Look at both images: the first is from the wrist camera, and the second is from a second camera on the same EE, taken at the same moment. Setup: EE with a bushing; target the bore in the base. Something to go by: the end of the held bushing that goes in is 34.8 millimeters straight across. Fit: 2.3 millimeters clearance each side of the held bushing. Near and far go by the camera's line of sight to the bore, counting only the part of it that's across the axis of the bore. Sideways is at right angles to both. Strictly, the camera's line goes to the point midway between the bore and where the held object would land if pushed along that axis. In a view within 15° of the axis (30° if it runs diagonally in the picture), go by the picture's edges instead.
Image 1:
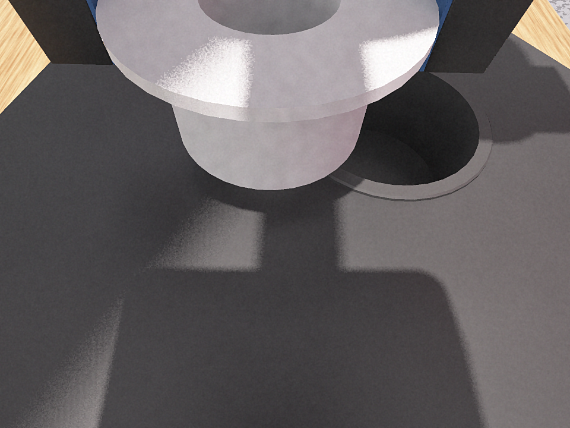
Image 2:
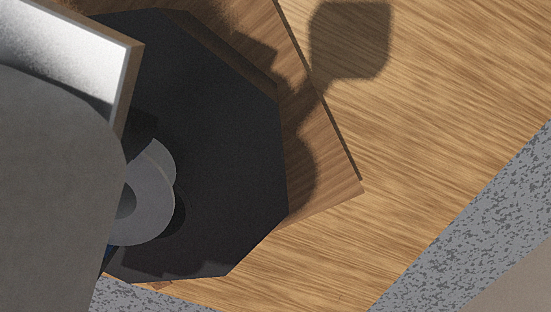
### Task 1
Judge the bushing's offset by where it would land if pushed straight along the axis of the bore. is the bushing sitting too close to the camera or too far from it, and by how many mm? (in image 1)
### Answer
too close to the camera, 13 mm
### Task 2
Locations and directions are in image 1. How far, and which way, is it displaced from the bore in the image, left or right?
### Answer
24 mm left
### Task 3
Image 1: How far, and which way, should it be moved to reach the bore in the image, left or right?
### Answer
24 mm right
